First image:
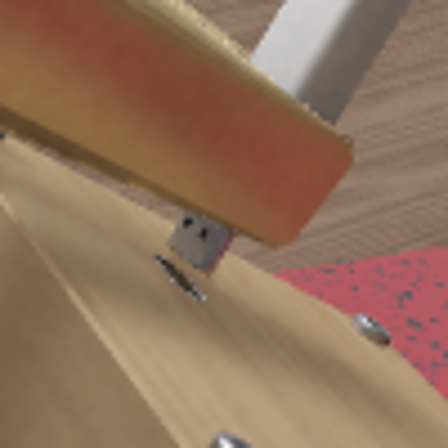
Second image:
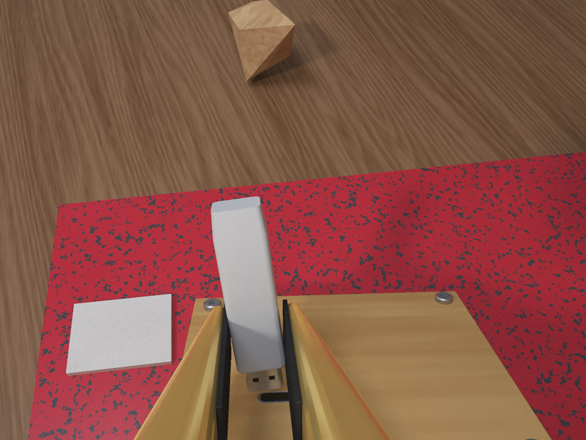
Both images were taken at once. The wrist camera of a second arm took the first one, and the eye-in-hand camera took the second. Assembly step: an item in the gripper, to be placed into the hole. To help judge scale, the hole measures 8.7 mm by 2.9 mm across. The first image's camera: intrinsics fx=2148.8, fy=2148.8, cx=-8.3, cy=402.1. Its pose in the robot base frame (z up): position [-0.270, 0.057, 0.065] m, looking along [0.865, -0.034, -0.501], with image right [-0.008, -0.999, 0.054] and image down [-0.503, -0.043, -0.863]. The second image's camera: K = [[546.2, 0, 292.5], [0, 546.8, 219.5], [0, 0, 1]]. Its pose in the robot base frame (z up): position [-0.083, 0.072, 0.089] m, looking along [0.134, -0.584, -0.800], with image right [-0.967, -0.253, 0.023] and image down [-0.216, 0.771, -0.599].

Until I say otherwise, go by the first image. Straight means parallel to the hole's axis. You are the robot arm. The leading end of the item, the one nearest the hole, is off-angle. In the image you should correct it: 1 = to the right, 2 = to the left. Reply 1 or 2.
2
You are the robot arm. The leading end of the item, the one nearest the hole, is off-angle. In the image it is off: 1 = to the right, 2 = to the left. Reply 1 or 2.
1
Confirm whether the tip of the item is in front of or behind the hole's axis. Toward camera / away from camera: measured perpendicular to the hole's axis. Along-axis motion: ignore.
behind
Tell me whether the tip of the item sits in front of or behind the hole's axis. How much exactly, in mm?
3.3 mm behind
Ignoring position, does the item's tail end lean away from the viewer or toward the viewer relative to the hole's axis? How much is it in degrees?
6° away
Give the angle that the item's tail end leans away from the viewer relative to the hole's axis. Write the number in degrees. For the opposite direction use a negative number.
6
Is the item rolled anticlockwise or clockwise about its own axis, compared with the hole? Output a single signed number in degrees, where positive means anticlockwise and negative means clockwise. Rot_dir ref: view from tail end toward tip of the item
2
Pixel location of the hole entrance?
(178, 277)
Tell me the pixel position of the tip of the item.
(187, 259)
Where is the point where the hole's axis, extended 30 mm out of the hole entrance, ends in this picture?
(346, 32)
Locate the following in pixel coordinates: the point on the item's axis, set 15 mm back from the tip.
(264, 136)
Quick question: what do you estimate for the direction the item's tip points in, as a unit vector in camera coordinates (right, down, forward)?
[-0.51, 0.84, 0.18]
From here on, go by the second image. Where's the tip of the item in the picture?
(265, 387)
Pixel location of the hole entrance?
(278, 396)
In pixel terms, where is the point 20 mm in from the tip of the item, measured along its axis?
(253, 311)
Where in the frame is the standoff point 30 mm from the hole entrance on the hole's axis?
(276, 279)
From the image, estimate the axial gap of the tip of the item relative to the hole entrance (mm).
1.4
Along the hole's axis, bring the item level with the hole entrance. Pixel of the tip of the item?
(265, 392)
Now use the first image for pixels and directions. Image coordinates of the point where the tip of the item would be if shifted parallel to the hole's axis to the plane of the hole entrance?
(180, 271)
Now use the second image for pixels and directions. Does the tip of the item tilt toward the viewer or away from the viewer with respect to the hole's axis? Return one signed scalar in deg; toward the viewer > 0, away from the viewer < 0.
1
